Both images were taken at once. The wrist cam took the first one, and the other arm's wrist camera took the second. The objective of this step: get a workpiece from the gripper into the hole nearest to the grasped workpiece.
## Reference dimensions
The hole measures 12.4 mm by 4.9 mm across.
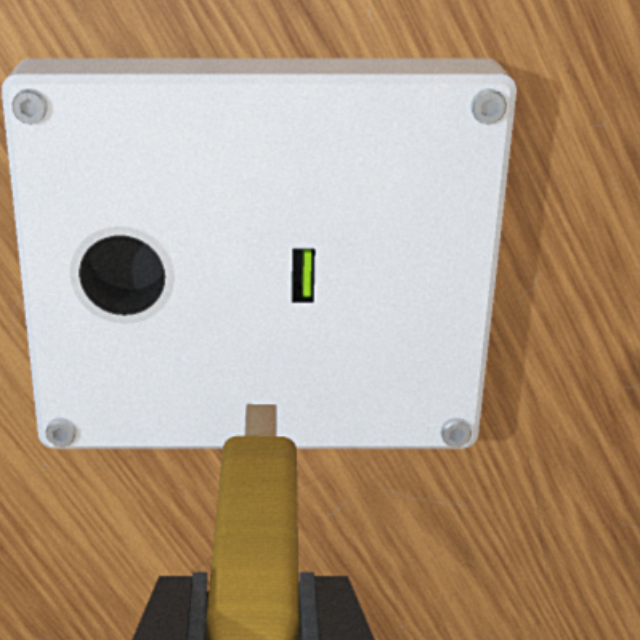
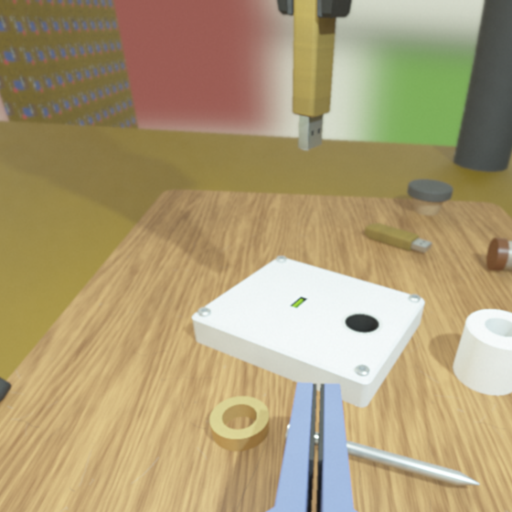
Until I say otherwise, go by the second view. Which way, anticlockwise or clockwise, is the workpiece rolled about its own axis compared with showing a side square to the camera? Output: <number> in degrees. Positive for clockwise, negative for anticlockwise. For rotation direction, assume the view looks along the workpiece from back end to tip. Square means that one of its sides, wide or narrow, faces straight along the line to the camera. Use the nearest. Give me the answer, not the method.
29
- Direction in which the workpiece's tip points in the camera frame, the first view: [0.03, -0.48, 0.88]
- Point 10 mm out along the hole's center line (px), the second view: [299, 285]
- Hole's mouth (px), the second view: [298, 302]
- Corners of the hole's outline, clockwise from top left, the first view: [291, 247], [315, 247], [314, 303], [290, 303]
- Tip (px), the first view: [261, 440]
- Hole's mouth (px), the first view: [303, 276]
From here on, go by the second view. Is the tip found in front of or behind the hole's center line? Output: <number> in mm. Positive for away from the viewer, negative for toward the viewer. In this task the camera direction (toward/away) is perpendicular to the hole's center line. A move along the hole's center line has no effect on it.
-11.8
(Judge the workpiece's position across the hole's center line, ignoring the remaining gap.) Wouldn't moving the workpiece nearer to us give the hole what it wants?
No
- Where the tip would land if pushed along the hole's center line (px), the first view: [259, 237]
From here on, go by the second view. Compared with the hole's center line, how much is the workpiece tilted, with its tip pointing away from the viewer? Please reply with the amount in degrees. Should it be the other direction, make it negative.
1
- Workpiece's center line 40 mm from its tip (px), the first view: [254, 620]
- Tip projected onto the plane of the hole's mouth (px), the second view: [305, 314]
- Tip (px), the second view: [310, 146]
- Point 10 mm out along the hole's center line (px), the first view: [305, 295]
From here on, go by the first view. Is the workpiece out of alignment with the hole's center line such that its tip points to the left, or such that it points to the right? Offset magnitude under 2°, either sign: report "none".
none
